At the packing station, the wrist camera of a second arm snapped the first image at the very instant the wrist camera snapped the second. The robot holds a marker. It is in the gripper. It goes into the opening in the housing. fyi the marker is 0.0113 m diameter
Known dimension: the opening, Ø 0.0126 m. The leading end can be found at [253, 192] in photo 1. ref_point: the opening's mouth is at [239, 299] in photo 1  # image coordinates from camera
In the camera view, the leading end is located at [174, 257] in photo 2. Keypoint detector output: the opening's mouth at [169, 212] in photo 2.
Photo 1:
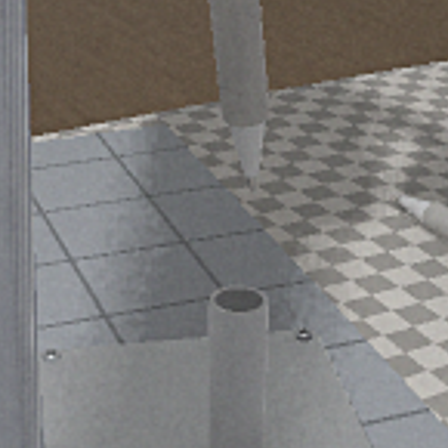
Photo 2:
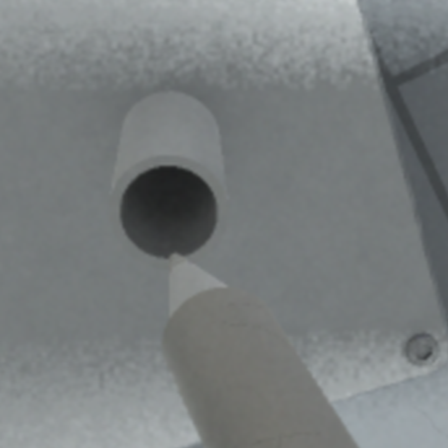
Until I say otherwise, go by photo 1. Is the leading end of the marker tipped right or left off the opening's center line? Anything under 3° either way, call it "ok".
right
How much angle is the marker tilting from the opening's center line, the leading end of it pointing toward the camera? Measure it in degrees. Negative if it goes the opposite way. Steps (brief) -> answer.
If it were straight, the marker would be seen about 66° from end-on
It's seen about 55° from end-on
Its tail end leans 66 - 55 = 11° toward the camera, so its leading end points away from the camera
Final answer: -11
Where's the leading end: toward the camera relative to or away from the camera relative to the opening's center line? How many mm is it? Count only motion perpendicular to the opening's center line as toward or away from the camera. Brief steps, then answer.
Photo 1: leading end at [253, 192], opening at [239, 299]
Photo 2: leading end at [174, 257], opening at [169, 212]
Let g be the gap along the axis, d the offset away from photo 1's camera, and s the offset to the right in photo 1
s ≈ 3.0 mm
In photo 1 it looks 26.5 mm out along the axis: 0.87 g + 0.48 d = 26.5
In photo 2 it looks 0.7 mm across the axis (right is positive): -0.99 d - 0.12 s = 0.7
Solving: g = 31.1 mm, d = -1.1 mm
Final answer: toward, 1.1 mm
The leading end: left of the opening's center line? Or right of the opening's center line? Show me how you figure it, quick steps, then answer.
Leading end at [253, 192], opening at [239, 299]
Gap along the axis ≈ 30.9 mm
Pushed straight in, it lands at [250, 302]
Its miss has a component of 11.6 px right
Scale that way ≈ 3.88 px/mm
Offset = 11.6 / 3.88 = 3.0 mm
Final answer: right
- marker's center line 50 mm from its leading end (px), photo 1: [235, 12]
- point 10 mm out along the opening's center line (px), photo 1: [239, 265]
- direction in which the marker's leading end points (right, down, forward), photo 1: [0.12, 0.74, 0.66]
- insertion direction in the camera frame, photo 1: [0.01, 0.86, 0.52]
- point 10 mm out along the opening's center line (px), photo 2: [168, 233]
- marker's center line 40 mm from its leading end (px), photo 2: [265, 422]
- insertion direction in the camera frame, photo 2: [-0.16, -0.32, 0.93]
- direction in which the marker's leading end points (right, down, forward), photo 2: [-0.35, -0.39, 0.85]
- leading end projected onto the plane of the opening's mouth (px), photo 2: [175, 189]
